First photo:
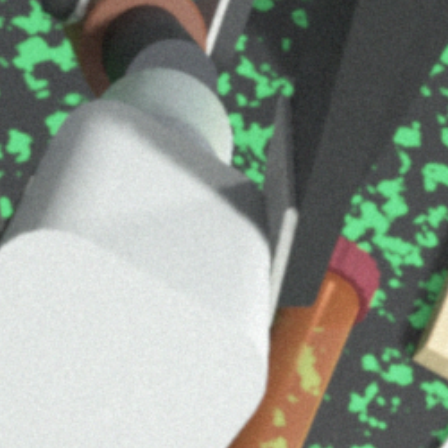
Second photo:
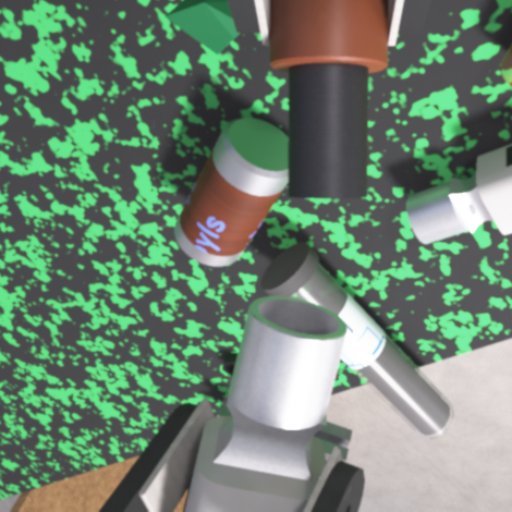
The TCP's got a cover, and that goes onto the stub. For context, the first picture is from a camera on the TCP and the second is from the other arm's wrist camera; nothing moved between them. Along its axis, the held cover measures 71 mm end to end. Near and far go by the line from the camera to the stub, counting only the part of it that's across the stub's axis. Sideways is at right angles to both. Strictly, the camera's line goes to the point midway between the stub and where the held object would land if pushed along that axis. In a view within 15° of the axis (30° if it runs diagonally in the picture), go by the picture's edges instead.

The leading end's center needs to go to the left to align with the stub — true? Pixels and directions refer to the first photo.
no
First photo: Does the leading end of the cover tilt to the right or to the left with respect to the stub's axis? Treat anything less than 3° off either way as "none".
right
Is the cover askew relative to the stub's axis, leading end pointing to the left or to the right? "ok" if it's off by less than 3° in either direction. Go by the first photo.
right
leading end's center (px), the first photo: (158, 144)
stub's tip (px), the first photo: (170, 91)
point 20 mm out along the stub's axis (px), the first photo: (195, 128)
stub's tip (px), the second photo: (327, 196)
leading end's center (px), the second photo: (299, 316)
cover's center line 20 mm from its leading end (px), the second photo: (277, 401)
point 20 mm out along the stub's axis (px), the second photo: (327, 292)
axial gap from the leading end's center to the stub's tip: 26 mm
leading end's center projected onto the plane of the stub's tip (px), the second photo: (299, 195)
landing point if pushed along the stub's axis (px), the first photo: (131, 94)
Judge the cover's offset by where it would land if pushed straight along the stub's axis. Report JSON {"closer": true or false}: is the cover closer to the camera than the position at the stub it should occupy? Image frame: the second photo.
{"closer": false}
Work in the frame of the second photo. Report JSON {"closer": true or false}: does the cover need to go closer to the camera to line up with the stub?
{"closer": true}
